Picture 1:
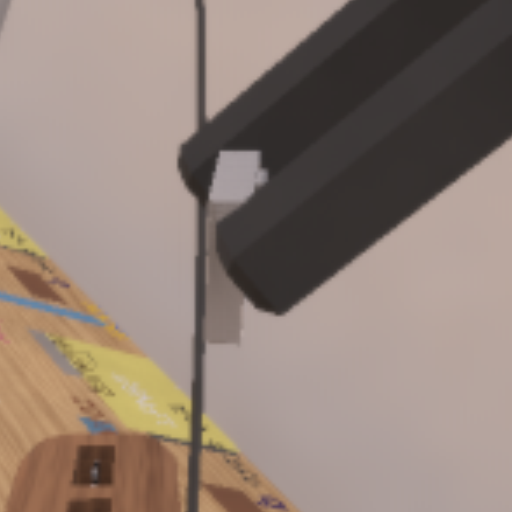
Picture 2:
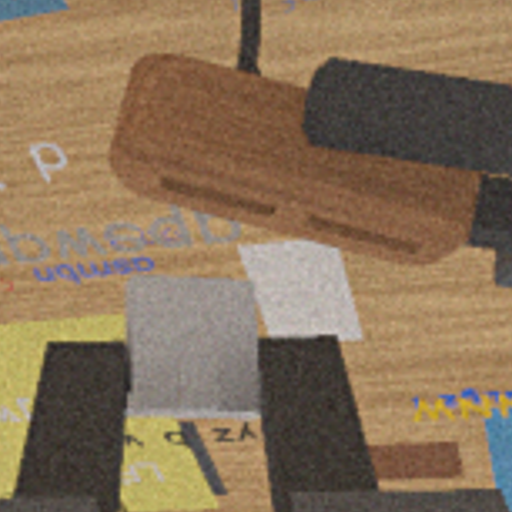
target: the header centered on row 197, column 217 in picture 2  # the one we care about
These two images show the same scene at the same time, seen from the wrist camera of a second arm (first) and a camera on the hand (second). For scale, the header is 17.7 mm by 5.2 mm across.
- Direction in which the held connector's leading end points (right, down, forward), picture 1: [0.02, 0.83, 0.56]
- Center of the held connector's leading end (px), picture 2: (189, 280)
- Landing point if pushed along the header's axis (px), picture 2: (221, 153)
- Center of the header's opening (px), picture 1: (94, 464)
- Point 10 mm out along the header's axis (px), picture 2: (202, 258)
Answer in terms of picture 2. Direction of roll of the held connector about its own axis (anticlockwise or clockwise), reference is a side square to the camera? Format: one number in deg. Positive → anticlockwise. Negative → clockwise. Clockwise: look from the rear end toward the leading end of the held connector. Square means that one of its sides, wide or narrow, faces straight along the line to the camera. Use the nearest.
-15
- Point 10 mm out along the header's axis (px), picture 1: (92, 390)
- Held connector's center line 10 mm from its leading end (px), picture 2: (191, 352)
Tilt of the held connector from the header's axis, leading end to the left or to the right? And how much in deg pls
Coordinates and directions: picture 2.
15° left
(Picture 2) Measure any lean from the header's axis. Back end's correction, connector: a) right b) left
b
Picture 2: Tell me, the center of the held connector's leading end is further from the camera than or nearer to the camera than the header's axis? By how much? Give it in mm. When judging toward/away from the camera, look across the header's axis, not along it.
17.5 mm nearer
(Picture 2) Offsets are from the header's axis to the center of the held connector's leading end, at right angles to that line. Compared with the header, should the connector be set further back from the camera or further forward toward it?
Further back
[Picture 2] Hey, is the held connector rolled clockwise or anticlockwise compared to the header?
Clockwise
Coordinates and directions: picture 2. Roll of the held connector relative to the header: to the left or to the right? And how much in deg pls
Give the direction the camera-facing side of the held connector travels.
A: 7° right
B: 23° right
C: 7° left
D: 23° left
A
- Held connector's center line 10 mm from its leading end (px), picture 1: (231, 240)
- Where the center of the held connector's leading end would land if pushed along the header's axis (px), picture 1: (225, 457)
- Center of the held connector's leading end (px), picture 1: (226, 315)
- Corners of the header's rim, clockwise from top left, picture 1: (77, 446), (115, 445), (112, 484), (71, 485)
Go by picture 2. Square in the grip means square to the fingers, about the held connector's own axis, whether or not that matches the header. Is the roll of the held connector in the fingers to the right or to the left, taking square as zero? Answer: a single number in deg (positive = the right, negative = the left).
+15
